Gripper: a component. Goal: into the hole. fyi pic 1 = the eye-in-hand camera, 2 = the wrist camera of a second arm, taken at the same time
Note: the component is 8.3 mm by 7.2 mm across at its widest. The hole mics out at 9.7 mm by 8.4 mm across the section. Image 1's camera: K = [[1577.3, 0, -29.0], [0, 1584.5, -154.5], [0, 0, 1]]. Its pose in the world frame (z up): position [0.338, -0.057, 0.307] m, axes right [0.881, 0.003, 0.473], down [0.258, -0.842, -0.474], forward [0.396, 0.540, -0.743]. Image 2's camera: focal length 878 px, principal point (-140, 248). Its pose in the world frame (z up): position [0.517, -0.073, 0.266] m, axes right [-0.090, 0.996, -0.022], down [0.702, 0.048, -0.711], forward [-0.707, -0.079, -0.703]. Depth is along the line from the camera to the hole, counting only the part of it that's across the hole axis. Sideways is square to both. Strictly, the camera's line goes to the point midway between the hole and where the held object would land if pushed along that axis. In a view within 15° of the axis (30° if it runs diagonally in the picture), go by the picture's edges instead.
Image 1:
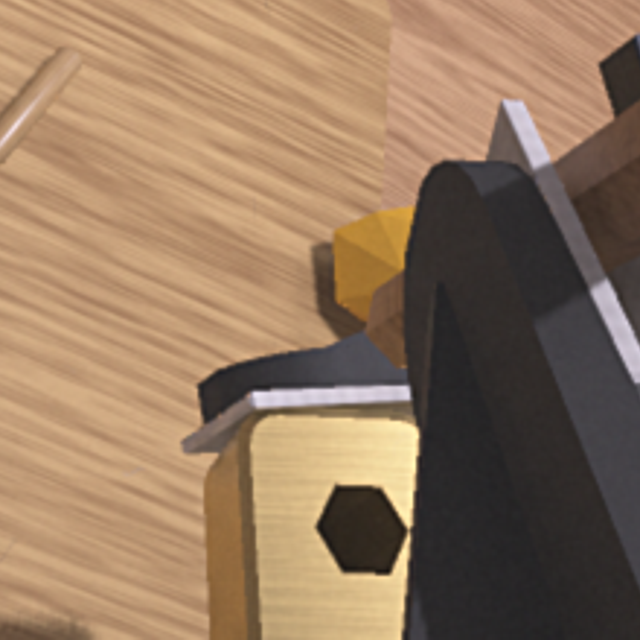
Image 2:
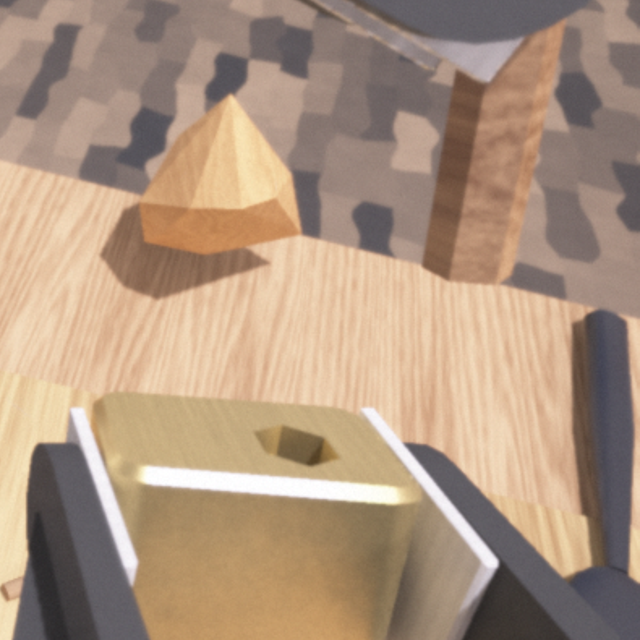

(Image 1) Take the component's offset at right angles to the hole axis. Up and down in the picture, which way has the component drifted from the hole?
Up
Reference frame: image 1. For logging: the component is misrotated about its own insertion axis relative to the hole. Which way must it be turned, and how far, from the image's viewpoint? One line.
clockwise 13 degrees
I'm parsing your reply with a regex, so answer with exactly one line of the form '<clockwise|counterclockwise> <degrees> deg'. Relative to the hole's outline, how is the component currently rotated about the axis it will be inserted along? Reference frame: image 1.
counterclockwise 13 deg
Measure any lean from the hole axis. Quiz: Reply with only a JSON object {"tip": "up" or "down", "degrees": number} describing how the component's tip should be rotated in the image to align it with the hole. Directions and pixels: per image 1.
{"tip": "down", "degrees": 5}
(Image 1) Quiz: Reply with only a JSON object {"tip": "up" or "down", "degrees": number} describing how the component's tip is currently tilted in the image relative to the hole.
{"tip": "up", "degrees": 5}
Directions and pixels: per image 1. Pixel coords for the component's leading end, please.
(406, 325)
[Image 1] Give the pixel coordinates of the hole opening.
(362, 529)
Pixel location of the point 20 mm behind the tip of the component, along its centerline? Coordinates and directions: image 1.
(485, 276)
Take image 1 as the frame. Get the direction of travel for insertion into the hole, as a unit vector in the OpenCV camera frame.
[-0.03, 0.54, 0.84]
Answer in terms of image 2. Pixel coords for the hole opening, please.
(295, 444)
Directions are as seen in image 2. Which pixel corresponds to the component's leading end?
(465, 270)
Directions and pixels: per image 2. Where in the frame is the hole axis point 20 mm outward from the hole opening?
(326, 288)
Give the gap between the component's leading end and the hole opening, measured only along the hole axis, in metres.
0.0230
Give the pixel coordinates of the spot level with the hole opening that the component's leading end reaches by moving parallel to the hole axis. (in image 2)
(419, 454)
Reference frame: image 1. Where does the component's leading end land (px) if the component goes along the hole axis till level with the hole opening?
(349, 387)
